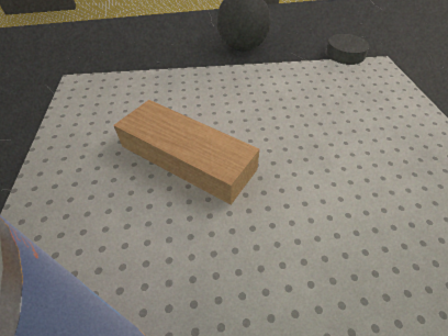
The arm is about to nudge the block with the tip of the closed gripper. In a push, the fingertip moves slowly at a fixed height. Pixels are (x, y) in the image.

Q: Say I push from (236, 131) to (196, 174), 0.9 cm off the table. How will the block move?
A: It slides, and turns clockwise by about 40° (seen from above).
